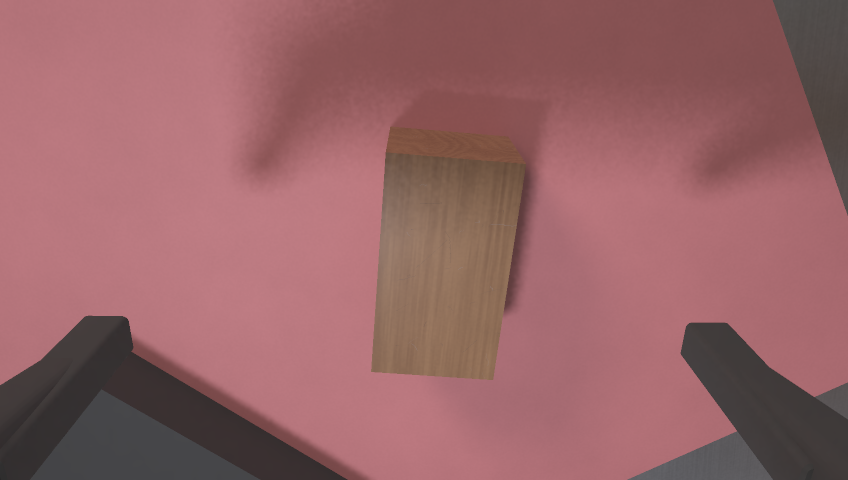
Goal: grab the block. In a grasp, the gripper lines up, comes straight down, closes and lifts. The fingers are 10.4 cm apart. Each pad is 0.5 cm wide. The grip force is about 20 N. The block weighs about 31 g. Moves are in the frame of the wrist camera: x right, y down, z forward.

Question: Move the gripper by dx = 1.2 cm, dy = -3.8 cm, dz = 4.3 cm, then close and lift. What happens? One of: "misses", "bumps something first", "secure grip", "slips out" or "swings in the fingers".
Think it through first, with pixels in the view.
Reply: Open fingertips: (256, 158) and (657, 164)
Their height above the table: 0.8 cm
Way in: clear.
The fingers overlap it by 2.1 cm from their tips.
Width at the pads: 3.1 cm
Once gripped, the pads press on it about 5° from head-on.
Weight: about 31 g
Center of mass: (441, 251), 2.3 cm horizontally from the middle of where it's gripped
The pads can hold that.
Answer: secure grip

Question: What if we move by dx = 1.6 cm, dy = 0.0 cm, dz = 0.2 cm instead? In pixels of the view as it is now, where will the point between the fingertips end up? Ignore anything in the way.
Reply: (491, 334)

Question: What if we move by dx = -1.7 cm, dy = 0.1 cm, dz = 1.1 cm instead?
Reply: (328, 333)

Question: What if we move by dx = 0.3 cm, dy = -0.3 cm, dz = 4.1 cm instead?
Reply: (425, 300)

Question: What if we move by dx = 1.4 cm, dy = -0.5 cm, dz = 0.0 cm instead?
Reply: (484, 311)

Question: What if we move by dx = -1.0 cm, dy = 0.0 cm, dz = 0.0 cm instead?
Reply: (358, 335)

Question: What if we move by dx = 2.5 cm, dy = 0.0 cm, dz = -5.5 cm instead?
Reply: (642, 419)
